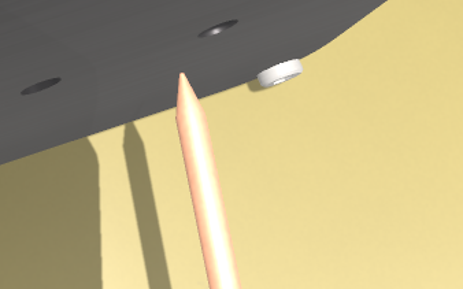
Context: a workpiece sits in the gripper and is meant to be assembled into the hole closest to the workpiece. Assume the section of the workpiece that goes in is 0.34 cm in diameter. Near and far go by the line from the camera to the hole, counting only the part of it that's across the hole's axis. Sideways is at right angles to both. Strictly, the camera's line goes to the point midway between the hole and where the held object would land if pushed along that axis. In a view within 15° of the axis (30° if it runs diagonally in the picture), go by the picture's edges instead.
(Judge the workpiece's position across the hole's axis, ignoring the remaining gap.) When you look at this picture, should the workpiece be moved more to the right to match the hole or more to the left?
right
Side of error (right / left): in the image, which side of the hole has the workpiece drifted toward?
Left
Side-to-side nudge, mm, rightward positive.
5.7 mm
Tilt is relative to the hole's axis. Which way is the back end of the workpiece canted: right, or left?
It's canted left.
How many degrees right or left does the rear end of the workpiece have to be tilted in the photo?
11° right.
